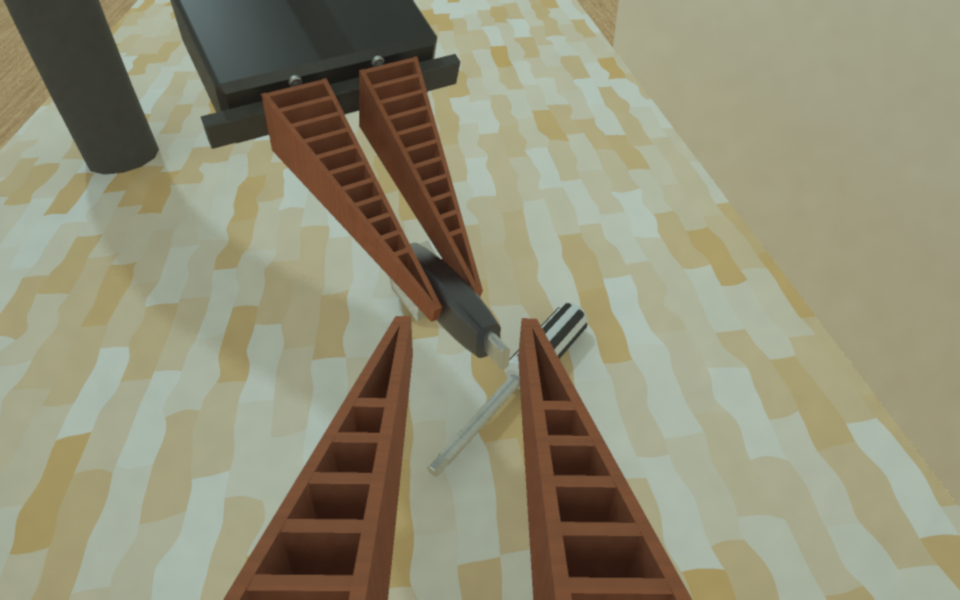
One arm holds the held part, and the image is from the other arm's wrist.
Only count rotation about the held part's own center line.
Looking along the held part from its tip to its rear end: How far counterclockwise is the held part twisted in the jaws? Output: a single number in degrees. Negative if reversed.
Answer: -7
